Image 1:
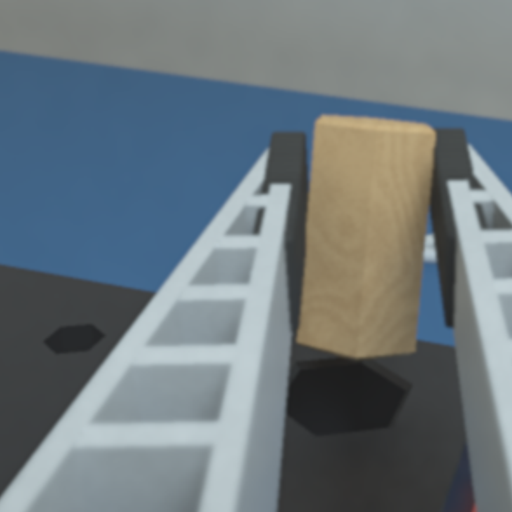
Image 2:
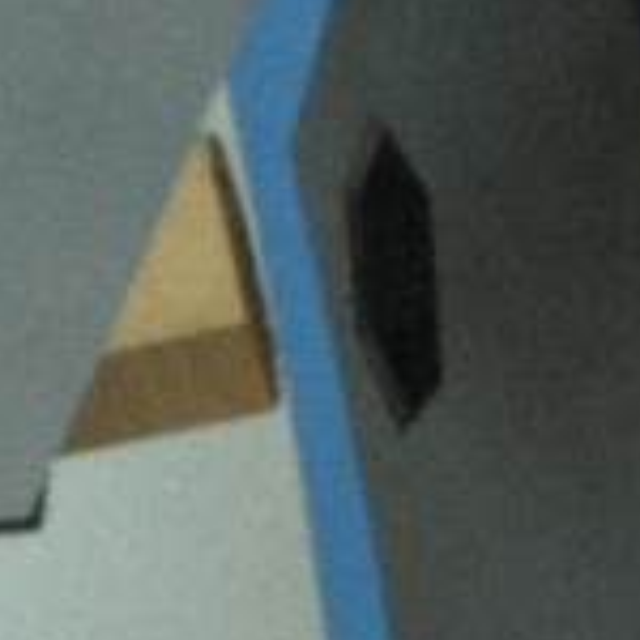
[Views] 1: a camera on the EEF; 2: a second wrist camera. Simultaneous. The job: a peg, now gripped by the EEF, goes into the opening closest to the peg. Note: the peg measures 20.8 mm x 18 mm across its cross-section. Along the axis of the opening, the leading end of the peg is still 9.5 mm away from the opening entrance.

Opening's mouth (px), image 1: (341, 392)
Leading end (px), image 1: (355, 341)
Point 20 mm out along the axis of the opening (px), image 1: (342, 281)
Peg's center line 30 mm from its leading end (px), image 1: (372, 152)
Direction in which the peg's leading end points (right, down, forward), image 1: [-0.09, 0.99, 0.08]
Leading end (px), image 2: (252, 265)
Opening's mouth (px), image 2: (388, 274)
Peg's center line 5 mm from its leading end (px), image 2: (183, 281)
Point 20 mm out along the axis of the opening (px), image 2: (109, 305)
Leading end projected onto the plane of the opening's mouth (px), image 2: (380, 251)
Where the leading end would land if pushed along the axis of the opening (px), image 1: (354, 393)
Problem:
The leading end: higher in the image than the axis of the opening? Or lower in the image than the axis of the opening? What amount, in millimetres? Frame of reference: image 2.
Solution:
Higher, 1.6 mm
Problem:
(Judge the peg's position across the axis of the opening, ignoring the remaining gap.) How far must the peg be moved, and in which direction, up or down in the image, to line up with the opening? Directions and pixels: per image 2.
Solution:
1.6 mm down
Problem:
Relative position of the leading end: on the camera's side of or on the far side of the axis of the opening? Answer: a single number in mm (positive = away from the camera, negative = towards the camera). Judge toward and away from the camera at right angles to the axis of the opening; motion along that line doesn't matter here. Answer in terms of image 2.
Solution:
1.3
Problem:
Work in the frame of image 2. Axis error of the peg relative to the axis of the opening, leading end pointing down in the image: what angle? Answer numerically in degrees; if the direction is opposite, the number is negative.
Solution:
-6.5
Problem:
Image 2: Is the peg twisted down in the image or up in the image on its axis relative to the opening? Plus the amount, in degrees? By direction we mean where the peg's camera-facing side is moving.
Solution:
Up, 18.1°
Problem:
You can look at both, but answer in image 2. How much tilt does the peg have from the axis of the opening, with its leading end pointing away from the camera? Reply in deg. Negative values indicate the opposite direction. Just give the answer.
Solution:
-13.9
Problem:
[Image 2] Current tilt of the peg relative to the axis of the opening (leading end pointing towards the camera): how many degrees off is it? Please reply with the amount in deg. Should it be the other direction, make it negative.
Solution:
13.9
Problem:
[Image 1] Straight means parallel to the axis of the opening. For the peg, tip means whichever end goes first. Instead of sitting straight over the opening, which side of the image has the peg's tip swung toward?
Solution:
Left
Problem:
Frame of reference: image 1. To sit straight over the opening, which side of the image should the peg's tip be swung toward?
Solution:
Right
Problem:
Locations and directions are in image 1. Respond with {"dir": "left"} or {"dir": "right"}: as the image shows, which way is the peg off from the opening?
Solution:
{"dir": "right"}
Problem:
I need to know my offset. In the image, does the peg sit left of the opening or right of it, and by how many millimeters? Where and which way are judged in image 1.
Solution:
Right of it, 2.1 mm
